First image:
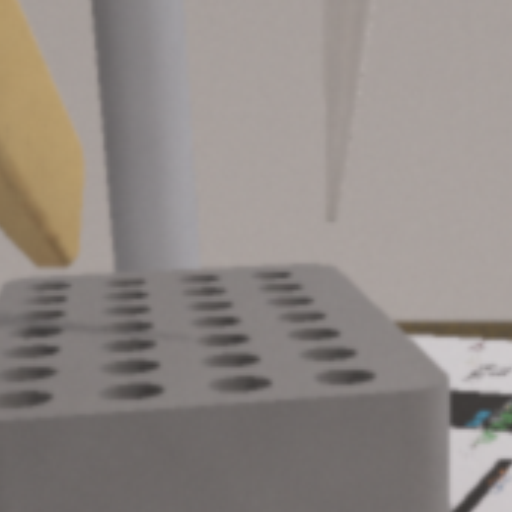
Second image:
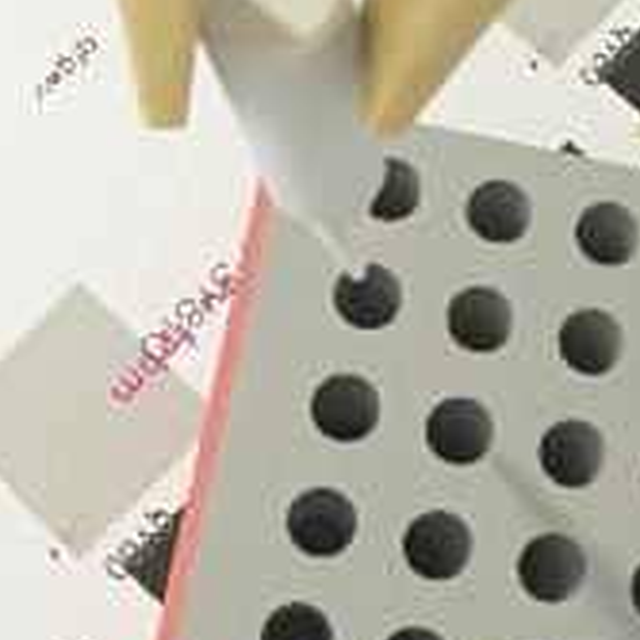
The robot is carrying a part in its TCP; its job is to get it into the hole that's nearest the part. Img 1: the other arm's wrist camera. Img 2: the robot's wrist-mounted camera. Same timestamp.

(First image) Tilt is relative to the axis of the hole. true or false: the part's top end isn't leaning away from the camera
false

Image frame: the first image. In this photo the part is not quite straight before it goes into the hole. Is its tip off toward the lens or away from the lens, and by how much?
Toward the lens, 3°

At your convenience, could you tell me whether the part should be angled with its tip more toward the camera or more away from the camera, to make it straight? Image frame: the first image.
Away

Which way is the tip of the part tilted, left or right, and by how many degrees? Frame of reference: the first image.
Left, 7 degrees

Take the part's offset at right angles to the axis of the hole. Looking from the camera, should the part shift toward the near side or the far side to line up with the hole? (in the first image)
Near side

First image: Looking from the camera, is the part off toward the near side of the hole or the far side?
Far side

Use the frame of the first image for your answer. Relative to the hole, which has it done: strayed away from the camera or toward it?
away

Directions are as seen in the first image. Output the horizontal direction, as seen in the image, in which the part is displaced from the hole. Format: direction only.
right

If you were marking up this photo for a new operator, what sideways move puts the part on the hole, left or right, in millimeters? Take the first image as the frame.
Left, 2 mm

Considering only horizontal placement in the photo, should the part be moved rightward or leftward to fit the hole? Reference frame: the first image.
It should be moved leftward.
